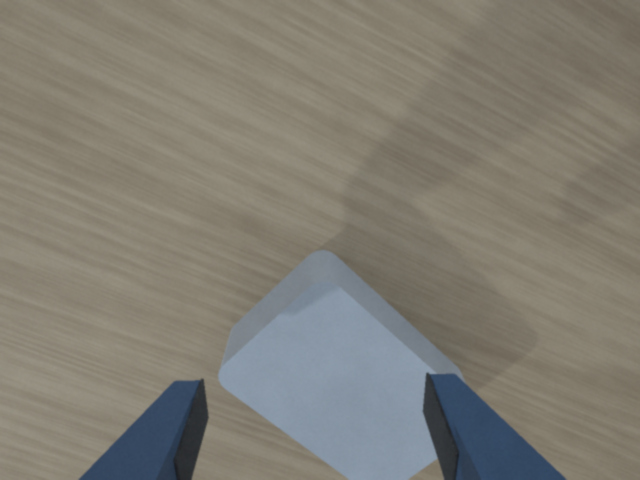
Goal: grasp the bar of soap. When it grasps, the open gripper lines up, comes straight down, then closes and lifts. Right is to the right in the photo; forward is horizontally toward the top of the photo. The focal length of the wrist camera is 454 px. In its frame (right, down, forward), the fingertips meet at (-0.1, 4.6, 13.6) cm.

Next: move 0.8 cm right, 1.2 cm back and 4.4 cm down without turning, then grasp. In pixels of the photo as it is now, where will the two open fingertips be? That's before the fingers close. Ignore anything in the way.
(251, 346) and (414, 342)

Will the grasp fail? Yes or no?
Yes

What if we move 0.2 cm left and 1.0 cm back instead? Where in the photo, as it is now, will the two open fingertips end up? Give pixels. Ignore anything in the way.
(203, 425) and (415, 419)

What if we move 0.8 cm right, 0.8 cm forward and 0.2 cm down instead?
(231, 370) and (449, 364)

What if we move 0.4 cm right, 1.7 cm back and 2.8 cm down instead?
(238, 380) and (414, 376)
